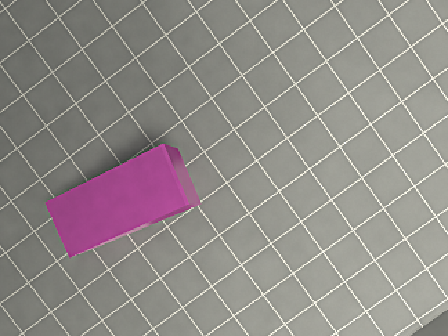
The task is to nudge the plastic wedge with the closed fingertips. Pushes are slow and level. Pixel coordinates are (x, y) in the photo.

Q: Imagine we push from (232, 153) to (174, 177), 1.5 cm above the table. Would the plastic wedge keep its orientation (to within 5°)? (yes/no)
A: yes
